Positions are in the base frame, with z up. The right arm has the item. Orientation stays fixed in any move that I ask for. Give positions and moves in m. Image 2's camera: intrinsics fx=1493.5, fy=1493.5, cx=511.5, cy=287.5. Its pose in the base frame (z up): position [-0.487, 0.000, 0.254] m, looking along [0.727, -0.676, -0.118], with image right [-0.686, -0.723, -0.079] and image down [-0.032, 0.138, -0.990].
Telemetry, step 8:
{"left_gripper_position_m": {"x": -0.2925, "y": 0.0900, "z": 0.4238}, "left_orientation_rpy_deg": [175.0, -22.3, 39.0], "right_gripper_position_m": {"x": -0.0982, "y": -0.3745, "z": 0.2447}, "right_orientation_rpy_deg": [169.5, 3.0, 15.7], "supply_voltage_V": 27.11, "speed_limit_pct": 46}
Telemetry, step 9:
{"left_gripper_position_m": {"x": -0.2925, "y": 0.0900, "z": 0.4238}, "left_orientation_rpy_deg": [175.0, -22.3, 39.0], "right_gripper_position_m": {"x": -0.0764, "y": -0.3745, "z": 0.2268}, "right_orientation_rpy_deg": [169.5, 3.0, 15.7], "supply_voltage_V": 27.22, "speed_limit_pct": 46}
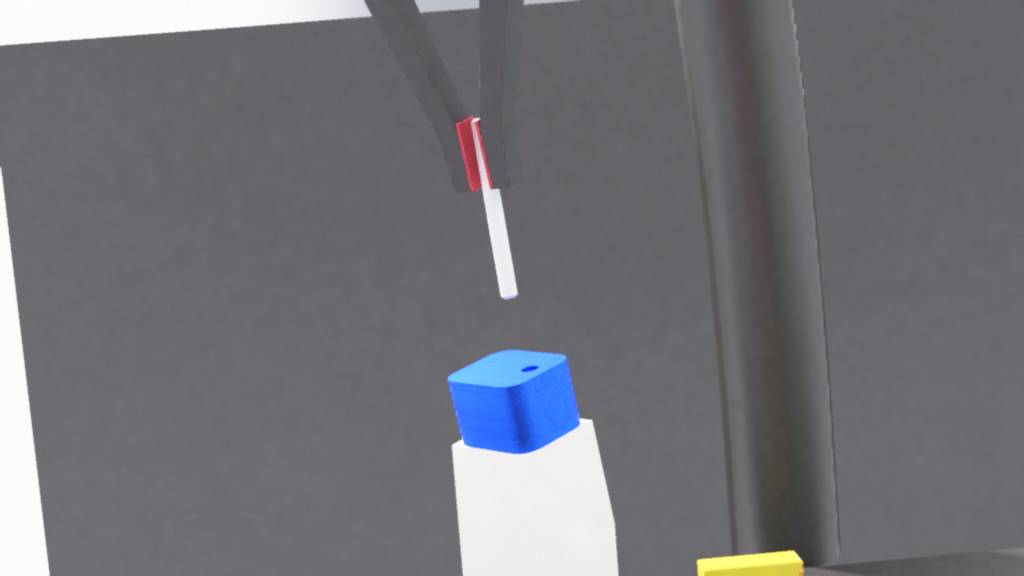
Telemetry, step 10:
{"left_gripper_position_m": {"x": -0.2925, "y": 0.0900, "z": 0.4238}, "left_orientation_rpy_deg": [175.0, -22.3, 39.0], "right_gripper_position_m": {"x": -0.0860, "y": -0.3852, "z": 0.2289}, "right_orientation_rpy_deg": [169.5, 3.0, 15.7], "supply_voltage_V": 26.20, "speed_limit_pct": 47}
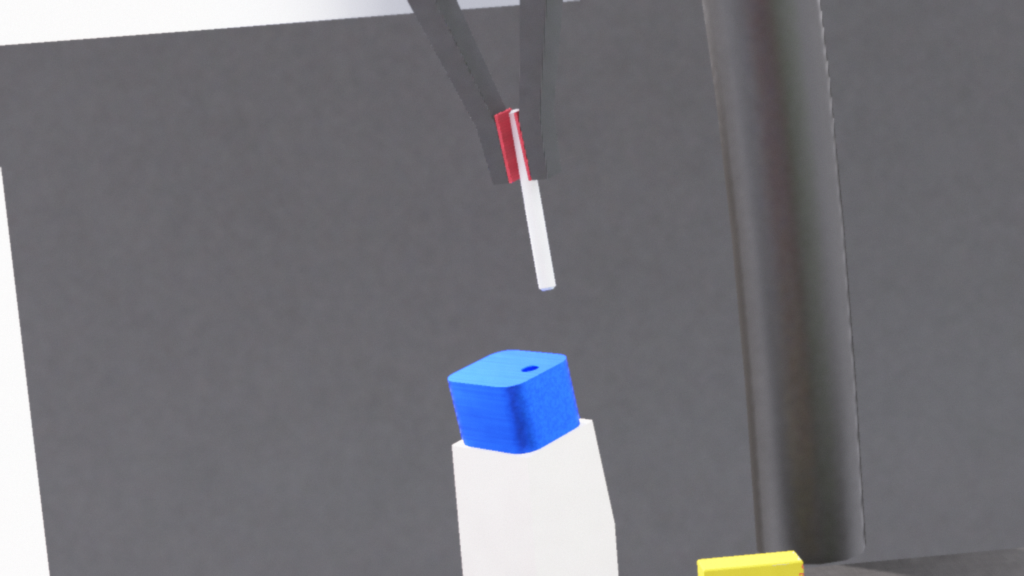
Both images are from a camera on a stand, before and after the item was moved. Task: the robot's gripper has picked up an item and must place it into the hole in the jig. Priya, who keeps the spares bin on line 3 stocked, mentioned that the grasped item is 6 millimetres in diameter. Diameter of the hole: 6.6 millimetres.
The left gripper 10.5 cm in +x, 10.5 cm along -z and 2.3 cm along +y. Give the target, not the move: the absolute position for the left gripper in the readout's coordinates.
{"x": -0.1875, "y": 0.1130, "z": 0.3188}
